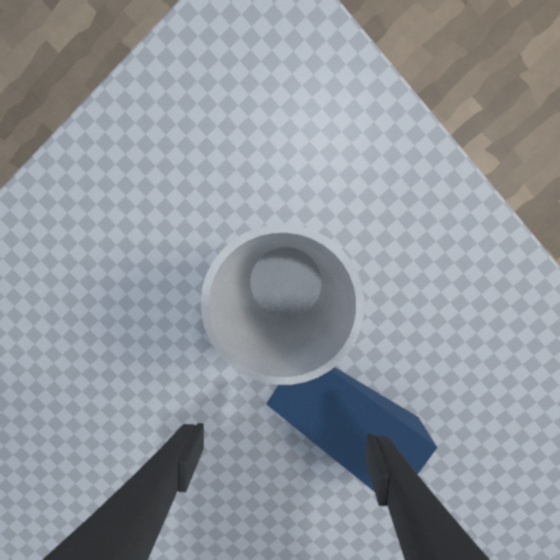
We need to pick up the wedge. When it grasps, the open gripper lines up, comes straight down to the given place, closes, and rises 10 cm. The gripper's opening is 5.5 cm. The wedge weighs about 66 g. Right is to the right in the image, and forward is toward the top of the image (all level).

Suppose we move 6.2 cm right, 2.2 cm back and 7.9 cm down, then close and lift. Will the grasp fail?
Yes.

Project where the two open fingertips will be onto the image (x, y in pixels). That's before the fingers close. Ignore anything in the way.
[352, 397] and [455, 403]
